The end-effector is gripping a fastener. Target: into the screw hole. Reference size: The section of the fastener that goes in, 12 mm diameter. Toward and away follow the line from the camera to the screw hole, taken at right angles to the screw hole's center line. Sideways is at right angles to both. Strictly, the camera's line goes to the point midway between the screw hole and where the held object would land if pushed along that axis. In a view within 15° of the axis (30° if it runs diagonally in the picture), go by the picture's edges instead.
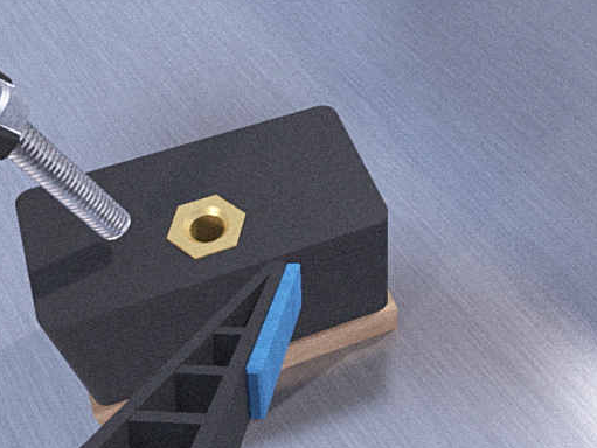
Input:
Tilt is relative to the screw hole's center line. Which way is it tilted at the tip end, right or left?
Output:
right
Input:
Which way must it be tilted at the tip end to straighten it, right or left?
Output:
left
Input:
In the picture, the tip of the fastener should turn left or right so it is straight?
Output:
left
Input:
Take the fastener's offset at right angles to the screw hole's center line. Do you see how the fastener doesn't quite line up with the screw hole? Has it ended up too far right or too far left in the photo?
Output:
It's ended up too far left.
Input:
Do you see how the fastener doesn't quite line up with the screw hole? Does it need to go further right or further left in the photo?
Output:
It needs to go further right.
